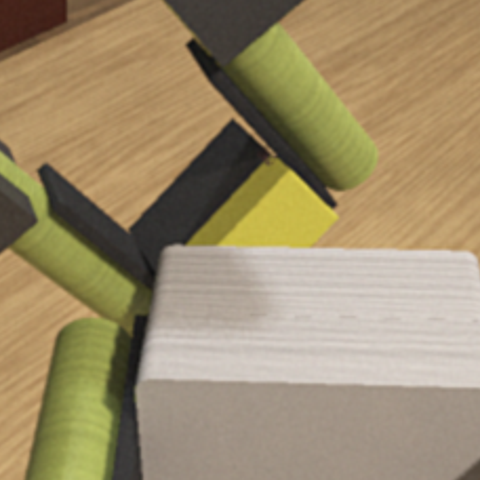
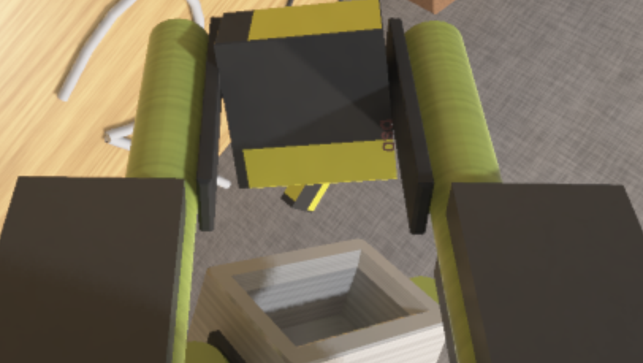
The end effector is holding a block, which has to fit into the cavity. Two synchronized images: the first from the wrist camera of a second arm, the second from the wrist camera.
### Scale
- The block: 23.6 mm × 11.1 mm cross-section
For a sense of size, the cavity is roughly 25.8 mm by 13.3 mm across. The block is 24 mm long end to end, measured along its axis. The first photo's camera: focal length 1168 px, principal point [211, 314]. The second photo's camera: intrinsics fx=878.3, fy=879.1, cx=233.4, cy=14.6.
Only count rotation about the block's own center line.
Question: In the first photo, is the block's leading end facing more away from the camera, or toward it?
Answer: Toward
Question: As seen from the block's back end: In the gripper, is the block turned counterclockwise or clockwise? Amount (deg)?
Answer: 4° clockwise
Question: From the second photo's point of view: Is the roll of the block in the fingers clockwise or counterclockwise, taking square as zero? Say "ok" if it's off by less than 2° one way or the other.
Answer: Clockwise
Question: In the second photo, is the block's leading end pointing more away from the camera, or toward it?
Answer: Away
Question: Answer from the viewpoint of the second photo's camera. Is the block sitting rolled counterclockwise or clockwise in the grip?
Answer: Clockwise
